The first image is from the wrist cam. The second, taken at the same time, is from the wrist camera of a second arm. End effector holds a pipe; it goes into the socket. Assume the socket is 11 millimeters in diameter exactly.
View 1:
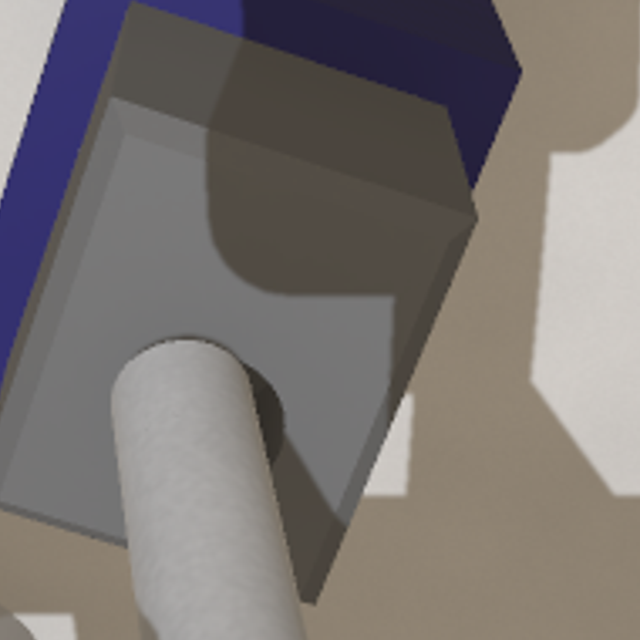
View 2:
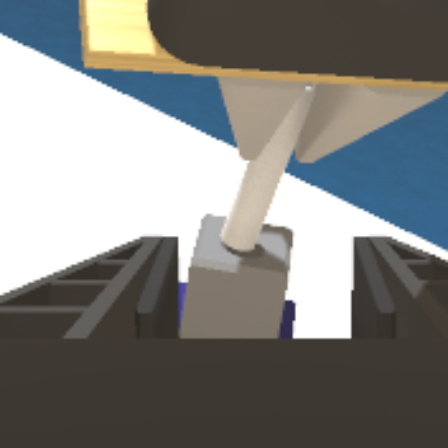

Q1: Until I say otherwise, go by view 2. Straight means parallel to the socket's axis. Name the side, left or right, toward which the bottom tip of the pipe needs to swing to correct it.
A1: right
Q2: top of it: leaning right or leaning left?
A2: right
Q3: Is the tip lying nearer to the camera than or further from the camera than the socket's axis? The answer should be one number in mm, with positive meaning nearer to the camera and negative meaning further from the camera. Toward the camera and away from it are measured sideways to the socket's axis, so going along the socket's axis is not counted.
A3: -2
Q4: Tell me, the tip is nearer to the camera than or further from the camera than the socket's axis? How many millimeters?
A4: Further, 2 mm
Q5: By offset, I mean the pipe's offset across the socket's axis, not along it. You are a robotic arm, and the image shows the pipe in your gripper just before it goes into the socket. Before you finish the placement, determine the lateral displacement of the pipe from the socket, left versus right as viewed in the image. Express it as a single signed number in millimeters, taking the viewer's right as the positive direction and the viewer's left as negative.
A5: -2 mm
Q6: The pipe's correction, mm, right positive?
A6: 2 mm
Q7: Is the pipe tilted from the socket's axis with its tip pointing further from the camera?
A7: Yes
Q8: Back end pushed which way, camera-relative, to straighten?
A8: Away from the camera.
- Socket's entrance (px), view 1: (205, 426)
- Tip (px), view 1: (181, 398)
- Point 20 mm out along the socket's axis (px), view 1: (198, 583)
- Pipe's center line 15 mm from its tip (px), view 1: (206, 542)
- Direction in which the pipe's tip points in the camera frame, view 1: [-0.13, -0.50, 0.86]
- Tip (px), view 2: (237, 240)
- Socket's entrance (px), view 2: (245, 248)
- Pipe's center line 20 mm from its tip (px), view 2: (262, 177)
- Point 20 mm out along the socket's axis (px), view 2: (257, 178)
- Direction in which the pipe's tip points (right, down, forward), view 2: [-0.32, 0.78, 0.54]
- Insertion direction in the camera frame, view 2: [-0.16, 0.87, 0.46]
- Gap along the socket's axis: 1 mm
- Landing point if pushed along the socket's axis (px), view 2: (237, 244)
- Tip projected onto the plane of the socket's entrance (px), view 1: (181, 391)
